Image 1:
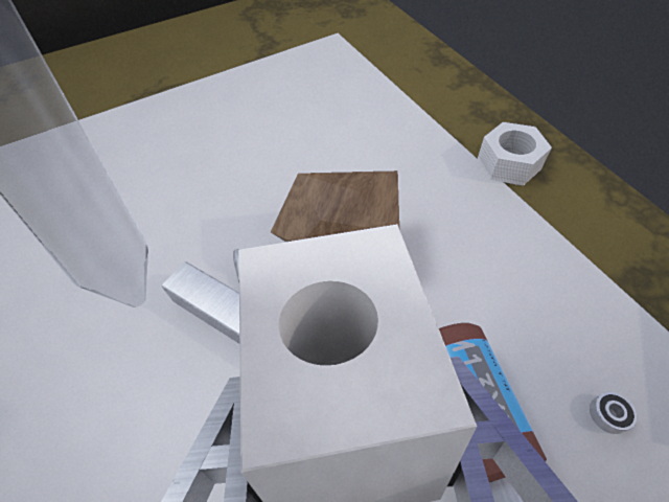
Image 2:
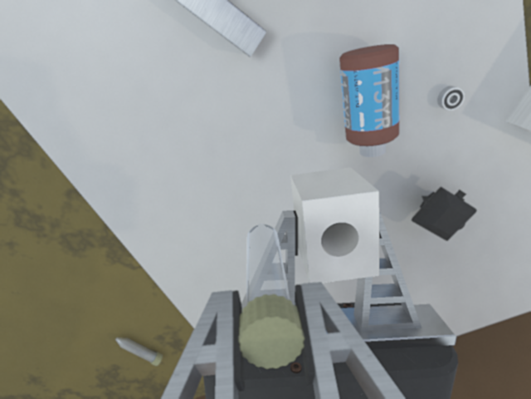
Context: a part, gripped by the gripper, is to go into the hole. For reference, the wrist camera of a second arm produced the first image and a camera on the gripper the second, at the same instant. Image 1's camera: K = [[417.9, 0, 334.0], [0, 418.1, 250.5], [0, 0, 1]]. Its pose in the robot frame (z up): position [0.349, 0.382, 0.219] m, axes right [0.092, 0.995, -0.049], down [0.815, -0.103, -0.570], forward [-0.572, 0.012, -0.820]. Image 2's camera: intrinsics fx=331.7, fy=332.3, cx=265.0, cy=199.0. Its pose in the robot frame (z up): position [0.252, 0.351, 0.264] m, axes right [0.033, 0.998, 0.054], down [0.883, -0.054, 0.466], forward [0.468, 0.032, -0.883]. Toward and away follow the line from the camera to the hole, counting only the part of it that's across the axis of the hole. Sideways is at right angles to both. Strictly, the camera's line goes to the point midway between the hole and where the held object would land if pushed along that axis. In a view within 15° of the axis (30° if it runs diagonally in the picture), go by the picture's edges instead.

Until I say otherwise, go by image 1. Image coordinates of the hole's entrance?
(328, 319)

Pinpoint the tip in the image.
(137, 300)

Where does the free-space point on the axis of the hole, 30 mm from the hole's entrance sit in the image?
(303, 128)

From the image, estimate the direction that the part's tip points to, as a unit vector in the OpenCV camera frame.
[0.06, 0.68, 0.73]

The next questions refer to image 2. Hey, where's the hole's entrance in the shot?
(339, 239)

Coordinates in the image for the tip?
(261, 226)

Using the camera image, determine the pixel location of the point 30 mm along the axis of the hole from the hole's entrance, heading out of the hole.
(367, 287)

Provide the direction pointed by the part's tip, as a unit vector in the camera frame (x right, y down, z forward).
[-0.05, -0.33, 0.94]

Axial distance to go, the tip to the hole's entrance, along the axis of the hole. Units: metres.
0.0002 m

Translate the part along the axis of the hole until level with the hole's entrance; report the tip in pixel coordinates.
(261, 226)

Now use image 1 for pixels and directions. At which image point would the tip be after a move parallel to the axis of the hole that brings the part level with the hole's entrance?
(137, 300)

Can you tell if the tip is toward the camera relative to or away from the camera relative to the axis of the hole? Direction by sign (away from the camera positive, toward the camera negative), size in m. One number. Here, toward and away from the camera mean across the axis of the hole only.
0.0174

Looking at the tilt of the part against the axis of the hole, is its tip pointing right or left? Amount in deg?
0.0 degrees

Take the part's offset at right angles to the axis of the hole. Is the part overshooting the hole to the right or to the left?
left

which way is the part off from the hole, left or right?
left

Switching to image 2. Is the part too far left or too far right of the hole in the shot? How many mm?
Left, 25.1 mm

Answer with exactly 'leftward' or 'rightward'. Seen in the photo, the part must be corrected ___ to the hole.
rightward
